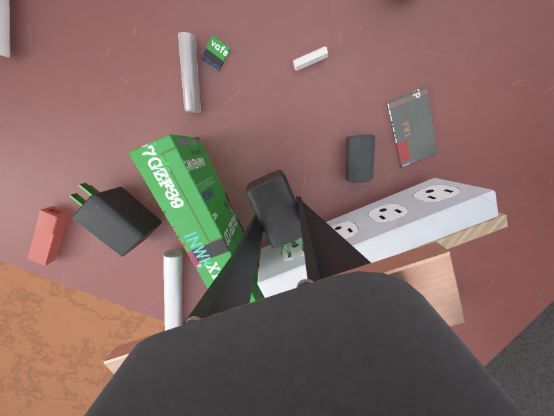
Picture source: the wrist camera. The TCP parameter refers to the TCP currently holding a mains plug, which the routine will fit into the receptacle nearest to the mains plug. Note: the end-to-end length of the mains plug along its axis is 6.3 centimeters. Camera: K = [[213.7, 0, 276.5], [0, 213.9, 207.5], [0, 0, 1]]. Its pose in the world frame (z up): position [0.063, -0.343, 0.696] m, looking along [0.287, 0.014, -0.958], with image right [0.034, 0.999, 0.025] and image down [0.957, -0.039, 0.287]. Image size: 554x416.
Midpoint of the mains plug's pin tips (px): (295, 248)
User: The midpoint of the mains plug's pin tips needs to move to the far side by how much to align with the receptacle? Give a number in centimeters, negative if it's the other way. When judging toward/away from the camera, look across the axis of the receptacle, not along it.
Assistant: 0.17
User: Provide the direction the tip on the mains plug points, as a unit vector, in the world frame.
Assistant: [0.93, 0.37, 0.00]
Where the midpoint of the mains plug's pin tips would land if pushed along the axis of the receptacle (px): (296, 249)
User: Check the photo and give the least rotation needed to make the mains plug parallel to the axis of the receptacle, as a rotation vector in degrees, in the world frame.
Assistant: [0, 0, 0]
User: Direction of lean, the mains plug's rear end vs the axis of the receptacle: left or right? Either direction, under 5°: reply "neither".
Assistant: neither
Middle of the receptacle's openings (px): (295, 248)
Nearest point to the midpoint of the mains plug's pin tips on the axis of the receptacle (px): (295, 247)
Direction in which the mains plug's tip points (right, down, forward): [0.40, 0.88, 0.27]
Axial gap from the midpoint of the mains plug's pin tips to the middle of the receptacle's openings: 0.13 cm
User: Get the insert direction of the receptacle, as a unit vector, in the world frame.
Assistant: [0.93, 0.37, 0.00]
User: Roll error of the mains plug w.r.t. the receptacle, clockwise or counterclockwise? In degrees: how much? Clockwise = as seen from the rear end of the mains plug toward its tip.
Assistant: 2° counterclockwise
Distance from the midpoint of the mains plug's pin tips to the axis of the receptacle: 0.17 cm
